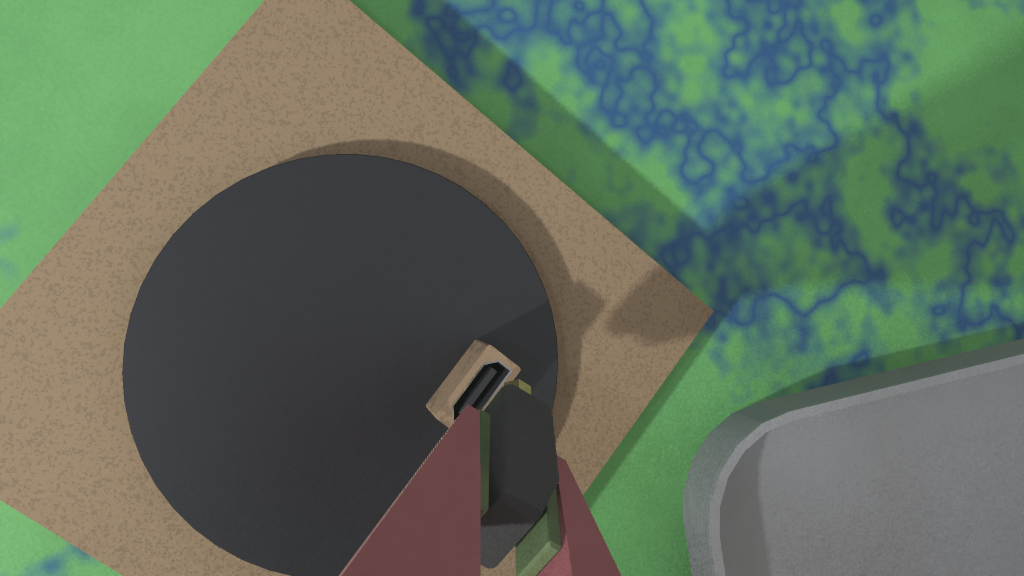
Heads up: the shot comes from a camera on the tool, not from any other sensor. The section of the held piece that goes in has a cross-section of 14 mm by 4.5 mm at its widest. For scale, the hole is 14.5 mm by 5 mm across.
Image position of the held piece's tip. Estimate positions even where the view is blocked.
(499, 406)
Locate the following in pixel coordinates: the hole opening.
(478, 392)
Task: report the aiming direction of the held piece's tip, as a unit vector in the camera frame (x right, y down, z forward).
[-0.01, -0.41, 0.91]
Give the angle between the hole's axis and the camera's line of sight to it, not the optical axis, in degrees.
15 degrees
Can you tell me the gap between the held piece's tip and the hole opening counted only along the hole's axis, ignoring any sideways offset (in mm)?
10.0 mm
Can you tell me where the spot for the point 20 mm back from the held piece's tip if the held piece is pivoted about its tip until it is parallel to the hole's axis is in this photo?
(528, 426)
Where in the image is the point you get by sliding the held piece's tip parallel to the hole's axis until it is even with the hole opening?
(487, 397)
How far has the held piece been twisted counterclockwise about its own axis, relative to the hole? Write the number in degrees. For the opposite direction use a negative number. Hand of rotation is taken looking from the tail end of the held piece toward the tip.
7
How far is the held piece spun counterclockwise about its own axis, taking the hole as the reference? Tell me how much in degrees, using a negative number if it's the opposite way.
7
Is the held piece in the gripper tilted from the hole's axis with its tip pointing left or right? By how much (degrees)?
right, 13 degrees
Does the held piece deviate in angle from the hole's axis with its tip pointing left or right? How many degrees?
right, 13 degrees
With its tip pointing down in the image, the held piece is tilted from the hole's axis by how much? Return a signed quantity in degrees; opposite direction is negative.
-23
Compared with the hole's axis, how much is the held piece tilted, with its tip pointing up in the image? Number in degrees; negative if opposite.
23
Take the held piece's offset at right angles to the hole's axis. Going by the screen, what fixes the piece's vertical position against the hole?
Bring it higher
